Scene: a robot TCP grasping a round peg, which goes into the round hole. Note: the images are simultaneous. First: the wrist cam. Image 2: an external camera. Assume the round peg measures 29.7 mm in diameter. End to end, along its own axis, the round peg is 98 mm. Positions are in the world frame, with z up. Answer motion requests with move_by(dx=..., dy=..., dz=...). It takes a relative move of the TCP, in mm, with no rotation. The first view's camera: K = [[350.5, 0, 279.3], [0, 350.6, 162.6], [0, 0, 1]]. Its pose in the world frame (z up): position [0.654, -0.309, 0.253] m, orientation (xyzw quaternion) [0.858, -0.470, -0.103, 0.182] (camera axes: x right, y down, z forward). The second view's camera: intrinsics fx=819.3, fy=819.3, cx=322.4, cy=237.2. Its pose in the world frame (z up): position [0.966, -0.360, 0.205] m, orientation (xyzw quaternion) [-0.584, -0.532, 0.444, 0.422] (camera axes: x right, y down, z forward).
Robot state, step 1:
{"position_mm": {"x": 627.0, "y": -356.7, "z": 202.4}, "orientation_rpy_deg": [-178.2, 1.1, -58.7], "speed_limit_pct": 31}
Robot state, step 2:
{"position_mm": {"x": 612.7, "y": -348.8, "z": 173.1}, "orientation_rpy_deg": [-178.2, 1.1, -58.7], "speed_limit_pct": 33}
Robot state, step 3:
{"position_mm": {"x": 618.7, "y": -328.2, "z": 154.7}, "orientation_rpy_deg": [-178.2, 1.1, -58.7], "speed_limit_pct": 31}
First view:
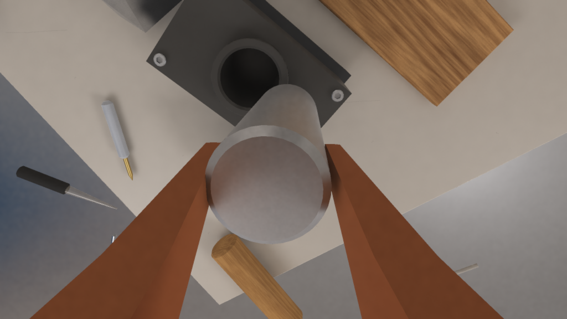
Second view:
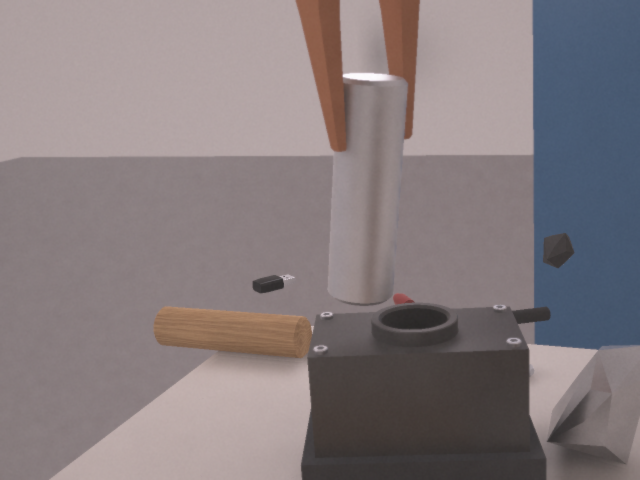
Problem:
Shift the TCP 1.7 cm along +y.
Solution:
move_by(dx=0.0, dy=17.0, dz=0.0)
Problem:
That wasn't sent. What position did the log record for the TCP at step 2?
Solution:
{"x": 612.7, "y": -348.8, "z": 173.1}
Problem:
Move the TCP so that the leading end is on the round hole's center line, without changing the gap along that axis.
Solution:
move_by(dx=2.4, dy=23.8, dz=0.0)
